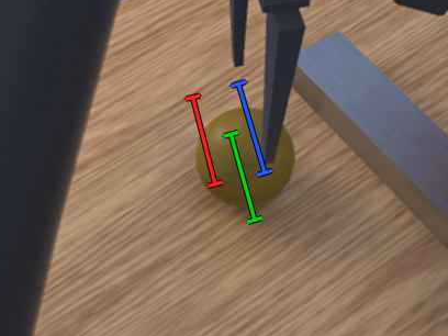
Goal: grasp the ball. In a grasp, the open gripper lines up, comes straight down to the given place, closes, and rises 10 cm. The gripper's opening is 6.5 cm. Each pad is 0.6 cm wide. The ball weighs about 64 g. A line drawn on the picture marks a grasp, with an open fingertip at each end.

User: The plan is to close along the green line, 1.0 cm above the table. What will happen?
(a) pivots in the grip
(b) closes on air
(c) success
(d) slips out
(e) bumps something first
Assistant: c
